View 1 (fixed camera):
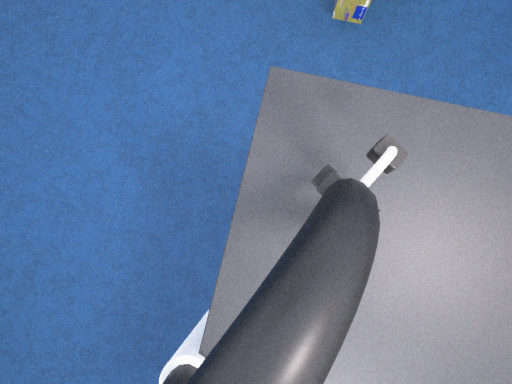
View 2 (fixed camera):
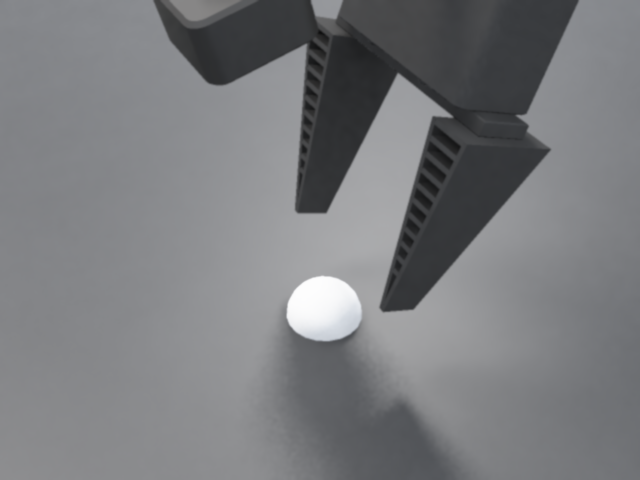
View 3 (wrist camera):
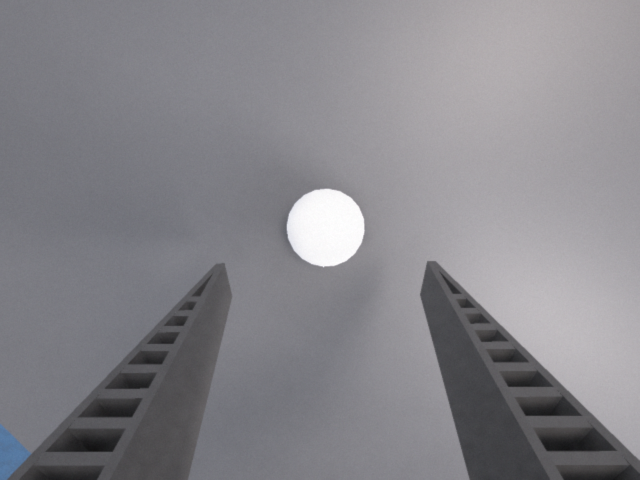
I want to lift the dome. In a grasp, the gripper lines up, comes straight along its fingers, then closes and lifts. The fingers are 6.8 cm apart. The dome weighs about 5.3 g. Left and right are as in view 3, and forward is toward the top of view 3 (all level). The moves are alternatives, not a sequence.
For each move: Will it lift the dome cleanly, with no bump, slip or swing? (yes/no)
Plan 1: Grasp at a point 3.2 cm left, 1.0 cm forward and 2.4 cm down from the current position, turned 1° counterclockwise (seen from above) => no
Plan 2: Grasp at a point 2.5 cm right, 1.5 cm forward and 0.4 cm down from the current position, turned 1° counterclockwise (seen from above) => no
